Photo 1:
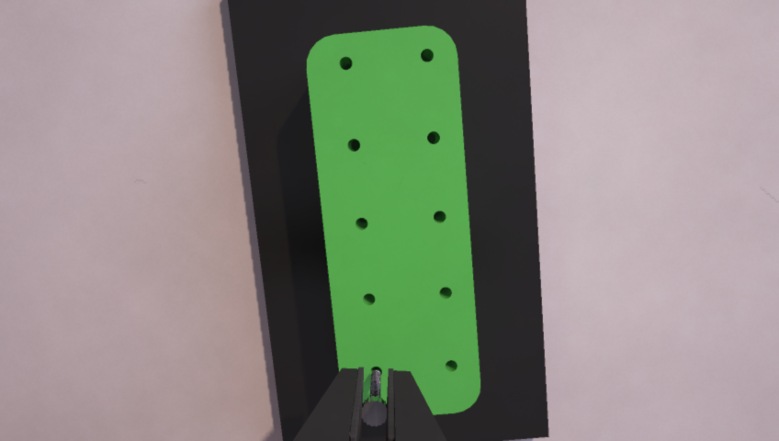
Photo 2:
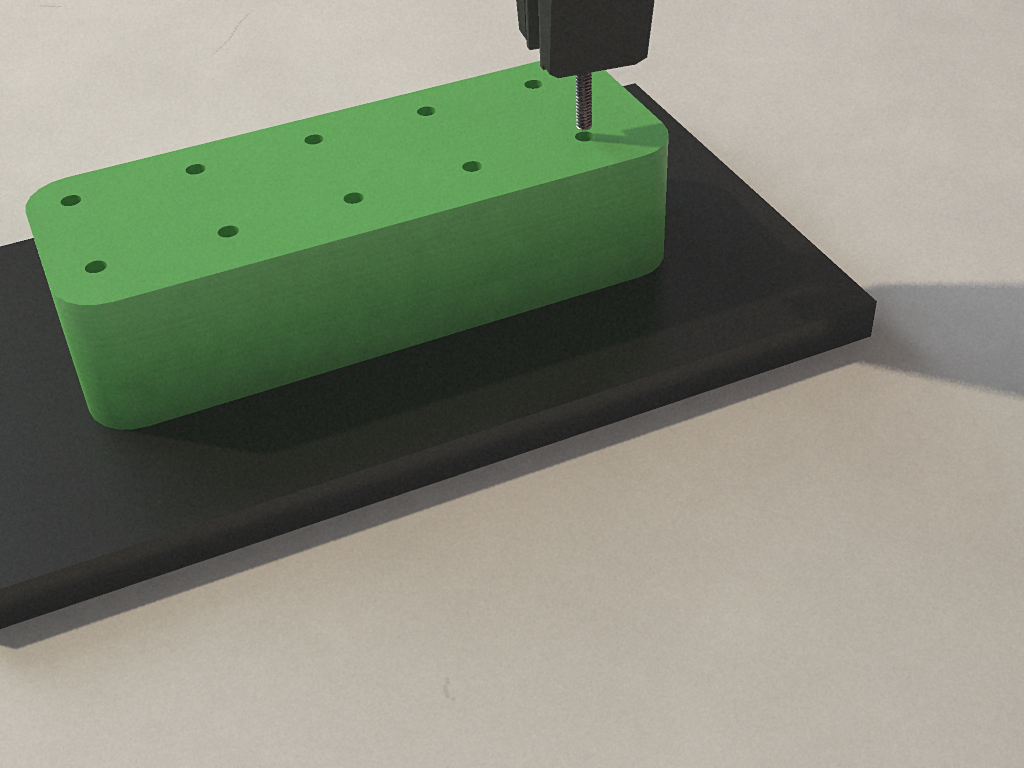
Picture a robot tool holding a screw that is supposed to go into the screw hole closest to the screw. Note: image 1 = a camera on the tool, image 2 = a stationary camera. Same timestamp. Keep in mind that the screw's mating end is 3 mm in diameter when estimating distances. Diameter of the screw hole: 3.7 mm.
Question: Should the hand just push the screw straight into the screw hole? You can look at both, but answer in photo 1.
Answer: Yes. It's lined up and straight, so push it straight in.
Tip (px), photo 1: (376, 374)
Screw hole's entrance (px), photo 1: (376, 372)
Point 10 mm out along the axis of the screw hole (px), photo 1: (375, 387)
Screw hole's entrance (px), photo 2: (584, 136)
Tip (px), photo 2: (584, 126)
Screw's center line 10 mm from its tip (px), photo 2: (583, 78)
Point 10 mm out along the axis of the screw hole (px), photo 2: (584, 88)
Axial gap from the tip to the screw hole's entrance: 2 mm
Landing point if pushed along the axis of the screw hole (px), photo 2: (584, 136)
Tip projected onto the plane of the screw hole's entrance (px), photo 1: (376, 371)
